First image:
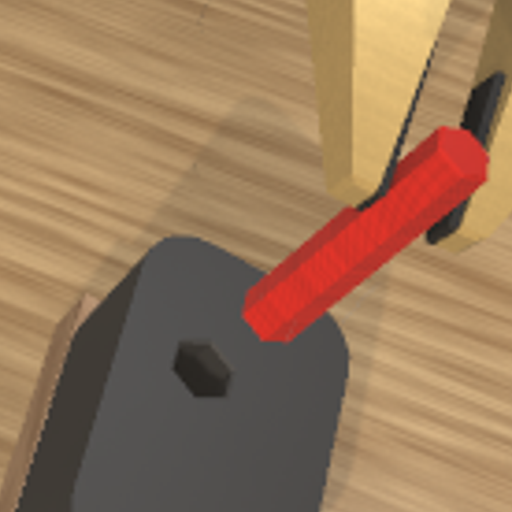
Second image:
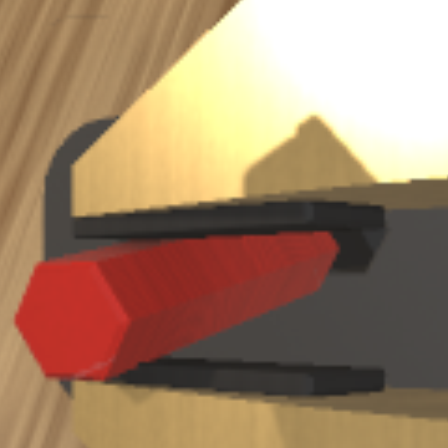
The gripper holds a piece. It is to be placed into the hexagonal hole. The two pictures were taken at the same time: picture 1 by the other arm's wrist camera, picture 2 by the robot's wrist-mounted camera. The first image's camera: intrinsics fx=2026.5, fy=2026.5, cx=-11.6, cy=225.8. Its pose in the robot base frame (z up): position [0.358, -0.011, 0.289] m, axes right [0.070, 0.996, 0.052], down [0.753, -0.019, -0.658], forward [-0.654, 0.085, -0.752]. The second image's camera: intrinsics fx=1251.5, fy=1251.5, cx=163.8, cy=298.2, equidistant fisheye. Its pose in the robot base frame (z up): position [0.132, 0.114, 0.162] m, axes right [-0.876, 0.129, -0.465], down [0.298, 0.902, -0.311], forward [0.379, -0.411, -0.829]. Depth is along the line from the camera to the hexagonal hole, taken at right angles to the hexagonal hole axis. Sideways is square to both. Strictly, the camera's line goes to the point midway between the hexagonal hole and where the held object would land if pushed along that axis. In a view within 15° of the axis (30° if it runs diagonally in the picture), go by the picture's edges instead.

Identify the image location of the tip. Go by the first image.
x=265, y=318

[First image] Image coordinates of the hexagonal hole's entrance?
x=204, y=369

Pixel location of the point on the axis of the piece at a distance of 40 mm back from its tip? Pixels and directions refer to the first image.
x=433, y=178

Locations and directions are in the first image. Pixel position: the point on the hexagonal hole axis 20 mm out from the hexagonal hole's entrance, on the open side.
x=268, y=307

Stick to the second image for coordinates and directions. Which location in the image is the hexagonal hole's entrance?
x=342, y=231

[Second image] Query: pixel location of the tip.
x=296, y=248

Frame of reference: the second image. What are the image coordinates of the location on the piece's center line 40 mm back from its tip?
x=112, y=307

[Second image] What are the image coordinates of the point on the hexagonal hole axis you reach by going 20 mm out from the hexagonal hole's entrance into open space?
x=270, y=235

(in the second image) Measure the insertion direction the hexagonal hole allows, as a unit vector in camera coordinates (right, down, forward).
[0.50, -0.07, 0.86]

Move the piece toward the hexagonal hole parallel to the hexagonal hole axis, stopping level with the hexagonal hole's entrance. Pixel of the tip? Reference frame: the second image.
x=351, y=244

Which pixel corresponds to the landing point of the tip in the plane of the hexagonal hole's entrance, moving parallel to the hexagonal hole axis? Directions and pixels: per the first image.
x=213, y=367

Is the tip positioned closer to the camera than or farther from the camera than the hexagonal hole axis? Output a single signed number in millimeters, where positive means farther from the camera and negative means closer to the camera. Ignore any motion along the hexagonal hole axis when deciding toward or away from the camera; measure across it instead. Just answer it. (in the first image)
1.7

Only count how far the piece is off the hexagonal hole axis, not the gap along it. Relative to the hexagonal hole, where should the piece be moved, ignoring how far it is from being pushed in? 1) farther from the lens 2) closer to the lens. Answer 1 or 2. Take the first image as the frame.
2

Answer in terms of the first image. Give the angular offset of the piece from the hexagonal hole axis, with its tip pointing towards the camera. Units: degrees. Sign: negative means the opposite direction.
5

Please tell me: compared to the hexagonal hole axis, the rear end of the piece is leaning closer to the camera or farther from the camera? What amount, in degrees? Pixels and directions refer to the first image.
farther, 5 degrees

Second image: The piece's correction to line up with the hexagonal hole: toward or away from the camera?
Away

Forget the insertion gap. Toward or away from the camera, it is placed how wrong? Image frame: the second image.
Too much toward the camera

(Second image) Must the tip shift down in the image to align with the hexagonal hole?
no

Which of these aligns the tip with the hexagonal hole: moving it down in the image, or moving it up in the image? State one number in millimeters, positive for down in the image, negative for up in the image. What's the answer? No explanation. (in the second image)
-1.6

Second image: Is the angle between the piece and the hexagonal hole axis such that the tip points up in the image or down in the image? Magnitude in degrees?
up, 5 degrees

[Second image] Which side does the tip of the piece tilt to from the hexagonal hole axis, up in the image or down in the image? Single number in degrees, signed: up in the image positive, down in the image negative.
5
